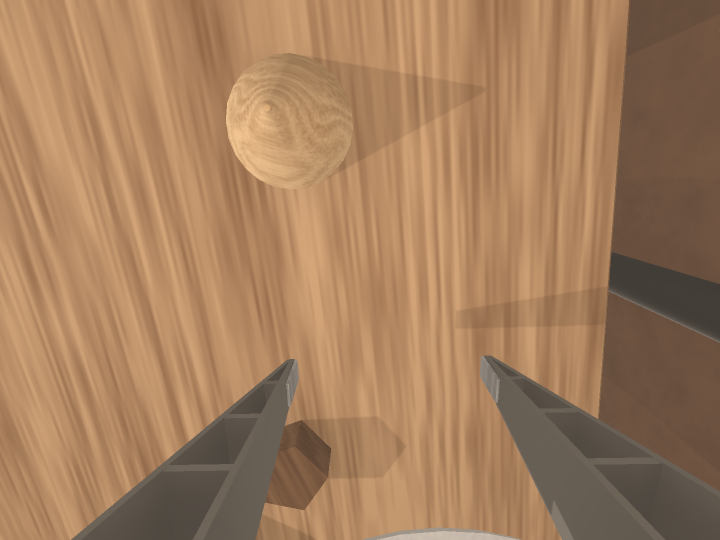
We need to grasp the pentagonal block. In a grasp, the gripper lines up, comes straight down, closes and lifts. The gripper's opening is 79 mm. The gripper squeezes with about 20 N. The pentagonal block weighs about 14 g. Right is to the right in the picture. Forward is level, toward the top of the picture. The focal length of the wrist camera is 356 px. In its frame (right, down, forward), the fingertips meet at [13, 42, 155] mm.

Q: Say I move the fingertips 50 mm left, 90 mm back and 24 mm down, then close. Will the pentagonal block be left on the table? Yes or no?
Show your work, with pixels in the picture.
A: Open fingertips: [224, 489] and [363, 487]
Their height above the table: 14 mm
Way in: clear.
The fingers overlap it by 7 mm from their tips.
Width at the pads: 32 mm
Once gripped, the pads press on it about 20° from head-on.
Weight: about 14 g
Center of mass: [291, 464], 13 mm horizontally from the middle of where it's gripped
The pads can hold that.
Answer: No
